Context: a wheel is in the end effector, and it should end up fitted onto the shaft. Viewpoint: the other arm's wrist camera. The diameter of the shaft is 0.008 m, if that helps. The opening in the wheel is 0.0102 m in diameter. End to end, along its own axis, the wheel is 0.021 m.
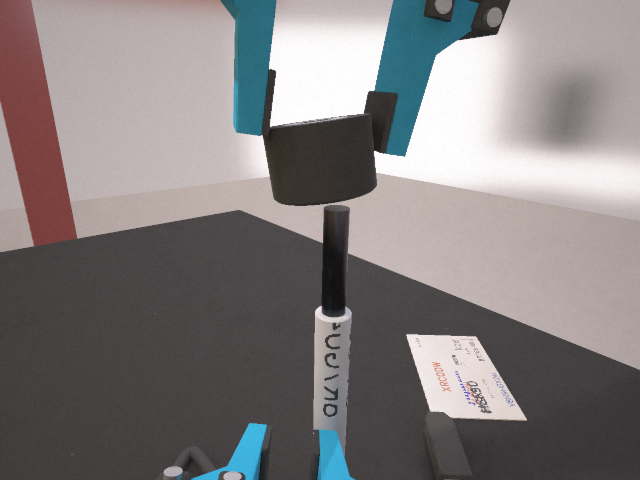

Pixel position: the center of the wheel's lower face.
[325, 192]

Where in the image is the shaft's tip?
[336, 208]

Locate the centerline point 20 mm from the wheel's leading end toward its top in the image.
[316, 124]

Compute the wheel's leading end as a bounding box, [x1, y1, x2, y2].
[274, 181, 377, 206]

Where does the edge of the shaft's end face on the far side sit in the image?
[336, 204]

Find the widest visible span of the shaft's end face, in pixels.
26 px

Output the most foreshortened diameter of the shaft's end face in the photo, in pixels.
7 px

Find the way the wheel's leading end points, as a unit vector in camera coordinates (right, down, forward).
[0.13, 0.94, 0.32]

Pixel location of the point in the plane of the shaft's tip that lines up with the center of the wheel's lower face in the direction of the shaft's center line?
[325, 206]

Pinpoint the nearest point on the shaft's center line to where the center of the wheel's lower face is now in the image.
[337, 194]

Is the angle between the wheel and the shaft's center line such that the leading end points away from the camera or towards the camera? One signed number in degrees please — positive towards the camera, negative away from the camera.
0

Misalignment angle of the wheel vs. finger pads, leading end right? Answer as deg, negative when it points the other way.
+16

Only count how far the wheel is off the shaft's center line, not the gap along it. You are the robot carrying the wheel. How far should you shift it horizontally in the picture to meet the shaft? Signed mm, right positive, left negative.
+3.6 mm

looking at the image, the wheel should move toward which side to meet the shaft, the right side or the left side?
the right side
